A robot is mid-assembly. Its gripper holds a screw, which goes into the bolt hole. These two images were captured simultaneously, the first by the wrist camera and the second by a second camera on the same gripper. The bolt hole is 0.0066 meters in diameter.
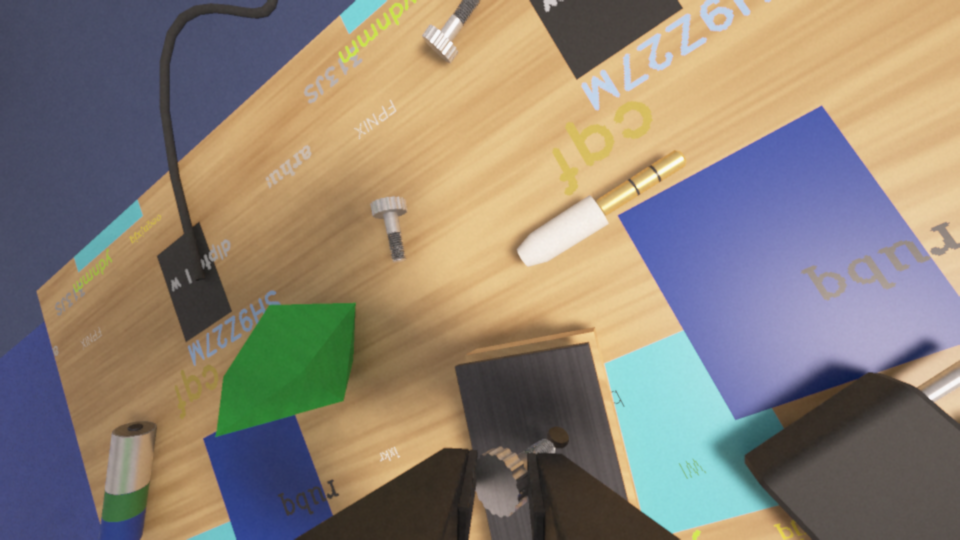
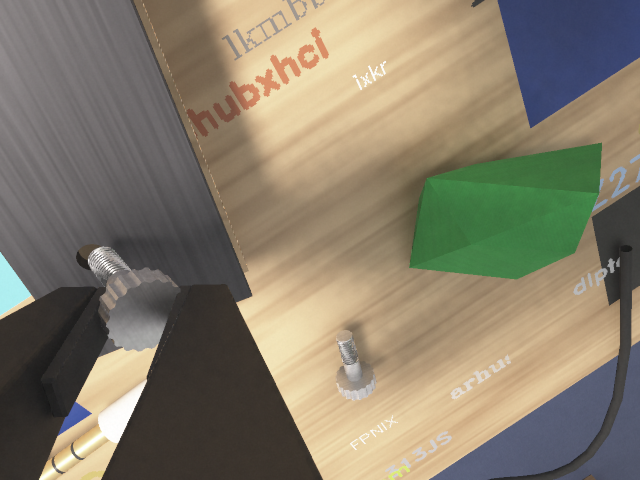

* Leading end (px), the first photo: [546, 449]
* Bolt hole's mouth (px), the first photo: [557, 437]
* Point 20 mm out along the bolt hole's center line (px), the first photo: [547, 470]
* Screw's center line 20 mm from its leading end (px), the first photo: [506, 476]
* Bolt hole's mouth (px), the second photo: [92, 257]
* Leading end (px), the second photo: [102, 258]
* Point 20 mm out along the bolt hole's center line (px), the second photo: [84, 309]
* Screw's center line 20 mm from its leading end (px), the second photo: [137, 303]
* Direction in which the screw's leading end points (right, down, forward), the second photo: [-0.63, -0.38, 0.68]
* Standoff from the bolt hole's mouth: 4.6 mm
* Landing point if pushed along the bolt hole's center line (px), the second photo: [103, 248]
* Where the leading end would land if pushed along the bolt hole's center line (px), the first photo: [549, 442]
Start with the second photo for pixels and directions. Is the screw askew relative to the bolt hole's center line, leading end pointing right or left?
Left
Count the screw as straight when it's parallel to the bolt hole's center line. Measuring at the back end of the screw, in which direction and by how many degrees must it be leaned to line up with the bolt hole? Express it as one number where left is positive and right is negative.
+20.2°
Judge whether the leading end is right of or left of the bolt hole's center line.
Right
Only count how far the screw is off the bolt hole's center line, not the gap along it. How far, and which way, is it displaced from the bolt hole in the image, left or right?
1.8 mm right
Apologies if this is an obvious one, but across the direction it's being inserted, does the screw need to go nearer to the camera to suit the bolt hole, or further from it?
further
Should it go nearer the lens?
No
